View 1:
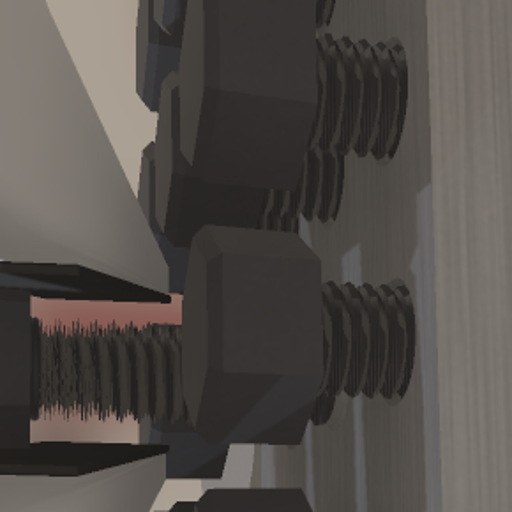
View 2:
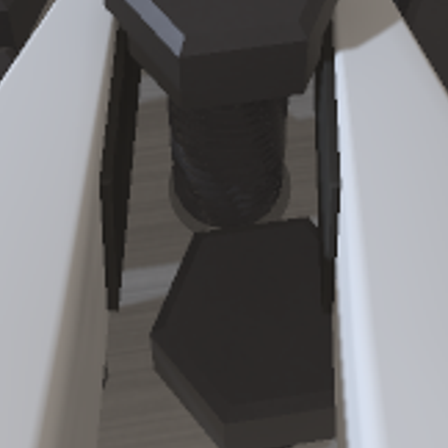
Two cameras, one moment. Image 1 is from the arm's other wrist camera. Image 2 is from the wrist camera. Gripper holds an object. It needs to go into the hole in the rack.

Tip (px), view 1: [325, 378]
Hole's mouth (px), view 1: [334, 378]
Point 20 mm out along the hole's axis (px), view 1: [167, 372]
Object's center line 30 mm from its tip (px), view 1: [64, 370]
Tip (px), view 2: [228, 181]
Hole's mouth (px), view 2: [229, 186]
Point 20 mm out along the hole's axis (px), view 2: [229, 95]
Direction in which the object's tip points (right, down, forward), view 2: [-0.02, 0.51, 0.86]
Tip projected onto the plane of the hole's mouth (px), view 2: [228, 186]
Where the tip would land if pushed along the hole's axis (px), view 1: [334, 379]

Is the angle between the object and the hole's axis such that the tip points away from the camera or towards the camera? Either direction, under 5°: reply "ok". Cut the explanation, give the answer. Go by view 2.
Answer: ok

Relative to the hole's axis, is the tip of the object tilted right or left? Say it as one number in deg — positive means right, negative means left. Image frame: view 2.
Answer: 0
